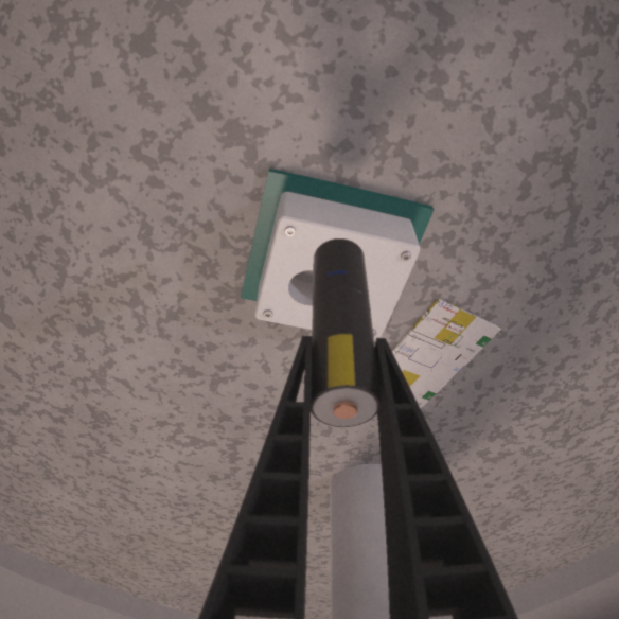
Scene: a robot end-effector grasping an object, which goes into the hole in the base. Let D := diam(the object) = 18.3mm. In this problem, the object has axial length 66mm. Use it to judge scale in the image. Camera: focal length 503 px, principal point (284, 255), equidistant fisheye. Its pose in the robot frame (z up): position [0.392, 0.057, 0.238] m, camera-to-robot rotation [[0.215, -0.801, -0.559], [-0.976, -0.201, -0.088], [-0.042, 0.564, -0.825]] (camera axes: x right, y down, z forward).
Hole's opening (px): (310, 288)
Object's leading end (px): (338, 259)
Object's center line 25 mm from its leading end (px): (341, 306)
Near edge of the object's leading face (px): (338, 237)
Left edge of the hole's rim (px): (288, 289)
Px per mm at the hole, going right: 2.3
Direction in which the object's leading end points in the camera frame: [0.06, -0.58, 0.81]
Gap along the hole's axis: 24.2 mm
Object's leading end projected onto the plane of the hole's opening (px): (335, 224)
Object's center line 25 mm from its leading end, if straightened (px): (342, 304)

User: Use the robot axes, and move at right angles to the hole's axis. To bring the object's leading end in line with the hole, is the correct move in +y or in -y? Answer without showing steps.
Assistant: +y

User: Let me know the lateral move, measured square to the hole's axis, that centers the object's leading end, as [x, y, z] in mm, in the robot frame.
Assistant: [-33.6, 1.8, 0.0]

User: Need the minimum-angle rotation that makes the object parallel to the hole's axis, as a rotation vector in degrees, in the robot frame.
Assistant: [0, 2, 0]

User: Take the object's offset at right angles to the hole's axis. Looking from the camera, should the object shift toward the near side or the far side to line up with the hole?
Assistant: Far side
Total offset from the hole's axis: 33.6 mm
